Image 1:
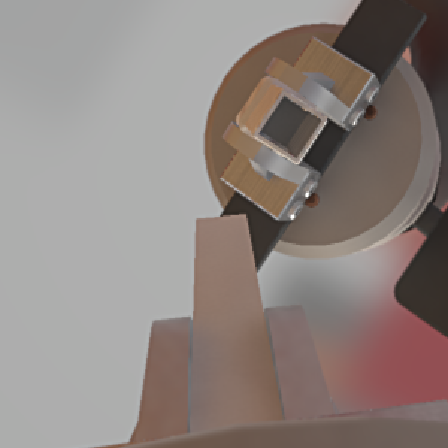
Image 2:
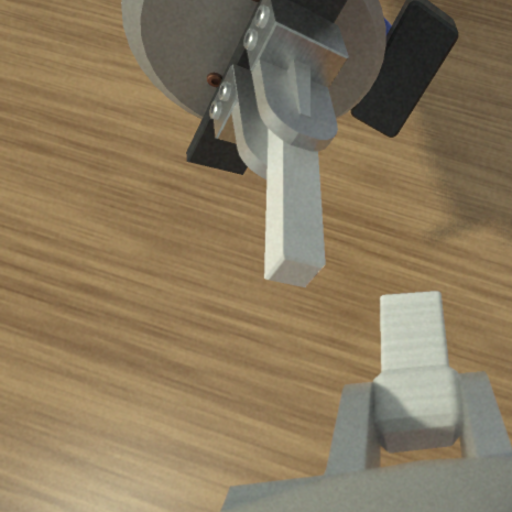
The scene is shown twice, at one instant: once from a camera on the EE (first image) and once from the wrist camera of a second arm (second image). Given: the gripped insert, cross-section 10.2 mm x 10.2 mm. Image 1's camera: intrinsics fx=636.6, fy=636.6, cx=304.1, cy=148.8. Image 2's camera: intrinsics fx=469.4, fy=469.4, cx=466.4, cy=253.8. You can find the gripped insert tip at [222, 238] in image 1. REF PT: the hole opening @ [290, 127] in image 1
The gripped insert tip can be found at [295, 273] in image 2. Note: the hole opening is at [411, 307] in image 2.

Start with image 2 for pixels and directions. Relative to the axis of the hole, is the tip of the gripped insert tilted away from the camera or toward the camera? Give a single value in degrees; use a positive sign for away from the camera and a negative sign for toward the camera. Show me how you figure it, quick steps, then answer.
Tip at [295, 273]
30 mm back along its center line: [293, 183]
If it were straight, that would be at [305, 185]
The difference has a component of 1.4 px toward the camera
At about 2.69 px/mm, that's 1.4 / 2.69 = 0.5 mm
Its rear end leans asin(0.5 / 30) = 1° that way, so its tip points away from the camera
Final answer: 1
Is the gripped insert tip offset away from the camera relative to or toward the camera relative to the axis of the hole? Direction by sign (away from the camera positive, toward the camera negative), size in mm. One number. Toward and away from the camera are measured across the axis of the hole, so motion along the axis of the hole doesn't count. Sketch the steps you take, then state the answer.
Tip at [295, 273], hole at [411, 307]
Gap along the axis ≈ 12.9 mm
Pushed straight in, it lands at [289, 321]
Its miss has a component of 13.2 px away from the camera
Scale that way ≈ 2.37 px/mm
Offset = 13.2 / 2.37 = 5.6 mm
Final answer: 5.6
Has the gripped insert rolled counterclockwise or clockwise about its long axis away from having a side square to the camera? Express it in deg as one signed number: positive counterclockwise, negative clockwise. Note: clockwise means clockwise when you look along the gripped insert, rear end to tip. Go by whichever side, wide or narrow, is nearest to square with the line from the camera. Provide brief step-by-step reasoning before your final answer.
Across its tip, its midline runs from [276, 269] to [312, 277]
Square to the camera, that would run from [274, 274] to [314, 273]
So it's rolled about 25° counterclockwise
Final answer: 25
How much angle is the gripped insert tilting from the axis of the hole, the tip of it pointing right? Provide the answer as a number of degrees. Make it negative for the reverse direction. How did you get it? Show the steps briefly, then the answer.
Tip at [295, 273]
30 mm back along its center line: [293, 183]
If it were straight, that would be at [305, 185]
The difference has a component of 12.0 px left
At about 3.87 px/mm, that's 12.0 / 3.87 = 3.1 mm
Its rear end leans asin(3.1 / 30) = 6° that way, so its tip points right
Final answer: 6
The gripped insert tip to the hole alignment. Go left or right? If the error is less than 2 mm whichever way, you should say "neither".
right
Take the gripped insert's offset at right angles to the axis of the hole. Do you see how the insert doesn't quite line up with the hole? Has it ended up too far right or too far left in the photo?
It's ended up too far left.
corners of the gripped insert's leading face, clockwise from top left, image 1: [199, 220], [242, 216], [245, 255], [202, 259]
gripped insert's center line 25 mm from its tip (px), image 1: [227, 296]
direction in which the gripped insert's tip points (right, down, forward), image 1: [-0.15, -0.26, 0.95]
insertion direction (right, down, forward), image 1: [-0.18, -0.16, 0.97]
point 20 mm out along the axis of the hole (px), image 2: [407, 239]
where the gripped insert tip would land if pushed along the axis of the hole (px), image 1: [219, 221]
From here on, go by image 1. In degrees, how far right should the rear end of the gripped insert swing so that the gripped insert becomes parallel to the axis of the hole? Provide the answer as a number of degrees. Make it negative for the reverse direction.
2
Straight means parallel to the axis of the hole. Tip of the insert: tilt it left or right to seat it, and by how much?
Left by 2°
